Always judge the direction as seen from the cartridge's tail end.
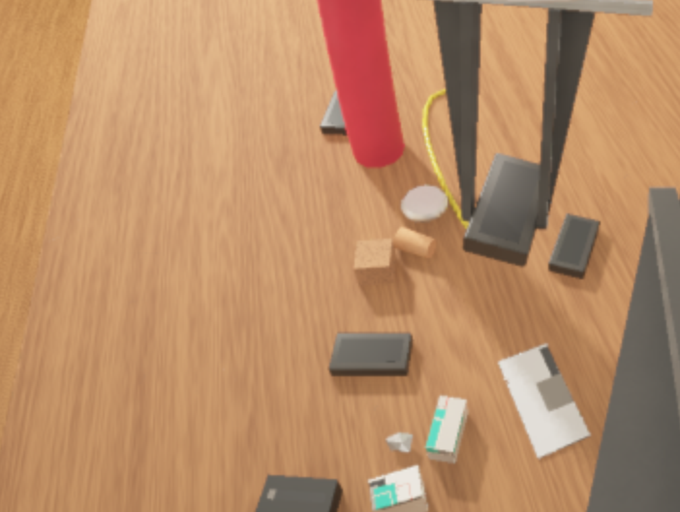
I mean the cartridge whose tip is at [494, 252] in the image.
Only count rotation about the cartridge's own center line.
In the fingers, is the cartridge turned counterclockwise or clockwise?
counterclockwise
